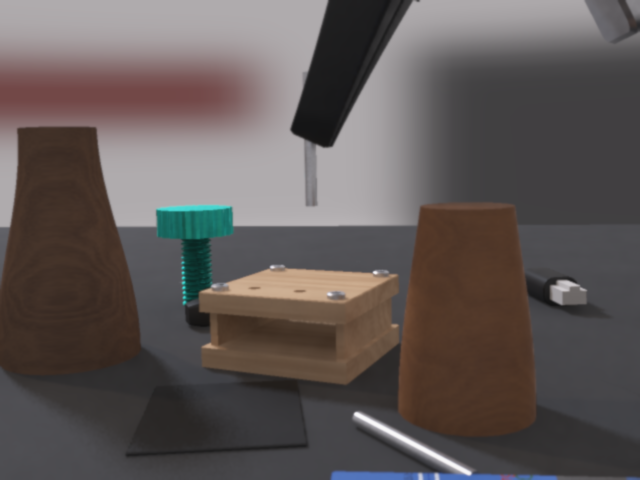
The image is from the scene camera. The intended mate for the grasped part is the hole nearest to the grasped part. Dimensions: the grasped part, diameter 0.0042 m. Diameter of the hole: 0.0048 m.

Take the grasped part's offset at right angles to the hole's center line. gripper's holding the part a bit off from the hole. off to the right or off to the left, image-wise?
to the right
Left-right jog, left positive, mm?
4.7 mm
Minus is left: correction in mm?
-4.7 mm
